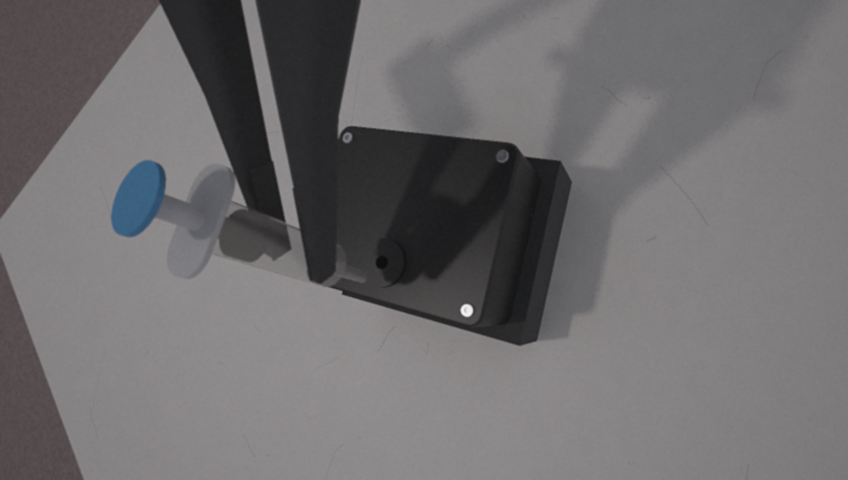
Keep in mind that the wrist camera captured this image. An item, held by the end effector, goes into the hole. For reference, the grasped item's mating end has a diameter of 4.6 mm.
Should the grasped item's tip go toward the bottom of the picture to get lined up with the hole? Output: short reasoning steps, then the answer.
Tip at x=363, y=277, hole at x=381, y=262
Gap along the axis ≈ 10.5 mm
Pushed straight in, it lands at x=378, y=279
Its miss has a component of 17.1 px toward the bottom of the picture
Scale that way ≈ 2.77 px/mm
Offset = 17.1 / 2.77 = 6.2 mm
Answer: no

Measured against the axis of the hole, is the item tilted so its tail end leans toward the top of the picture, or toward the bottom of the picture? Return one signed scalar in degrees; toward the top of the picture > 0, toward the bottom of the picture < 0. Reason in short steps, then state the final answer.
Tip at x=363, y=277
50 mm back along its center line: x=244, y=235
If it were straight, that would be at x=259, y=263
The difference has a component of 25.6 px toward the top of the picture
At about 3.95 px/mm, that's 25.6 / 3.95 = 6.5 mm
Its tail end leans asin(6.5 / 50) = 7° that way, so its tip points toward the bottom of the picture
Answer: +7

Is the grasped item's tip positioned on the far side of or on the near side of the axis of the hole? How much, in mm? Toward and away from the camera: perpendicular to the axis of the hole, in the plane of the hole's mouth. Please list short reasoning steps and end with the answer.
Tip at x=363, y=277, hole at x=381, y=262
Gap along the axis ≈ 10.5 mm
Pushed straight in, it lands at x=378, y=279
Its miss has a component of 0.4 px to the far side
Scale that way ≈ 2.41 px/mm
Offset = 0.4 / 2.41 = 0.2 mm
Answer: 0.2 mm to the far side

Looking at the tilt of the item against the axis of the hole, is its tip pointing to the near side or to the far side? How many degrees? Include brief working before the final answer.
If it were straight, the item would be seen about 31° from end-on
It's seen about 41° from end-on
Its tail end leans 41 - 31 = 10° to the far side, so its tip points to the near side
Answer: 10° to the near side
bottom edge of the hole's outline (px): x=380, y=269
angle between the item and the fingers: 45°
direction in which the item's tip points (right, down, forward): [0.51, 0.28, 0.81]
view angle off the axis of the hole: 29°
